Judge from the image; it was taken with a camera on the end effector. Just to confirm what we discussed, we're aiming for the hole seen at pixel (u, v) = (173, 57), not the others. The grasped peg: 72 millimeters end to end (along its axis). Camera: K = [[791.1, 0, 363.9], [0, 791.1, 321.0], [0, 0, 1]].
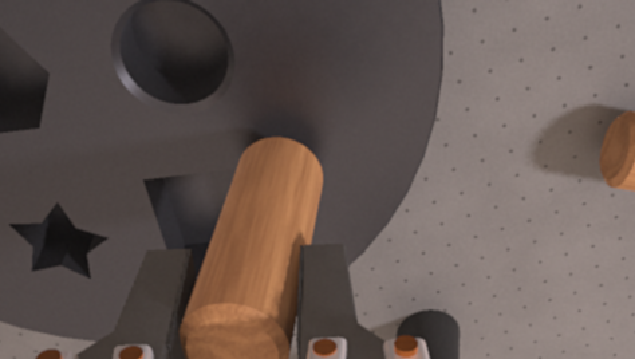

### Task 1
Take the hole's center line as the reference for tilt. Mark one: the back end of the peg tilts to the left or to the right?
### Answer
left
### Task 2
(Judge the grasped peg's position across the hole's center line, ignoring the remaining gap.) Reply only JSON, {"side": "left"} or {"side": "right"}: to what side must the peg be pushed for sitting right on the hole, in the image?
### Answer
{"side": "left"}
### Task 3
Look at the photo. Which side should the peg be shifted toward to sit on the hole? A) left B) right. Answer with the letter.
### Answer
A
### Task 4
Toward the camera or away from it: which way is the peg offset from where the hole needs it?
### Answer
Away
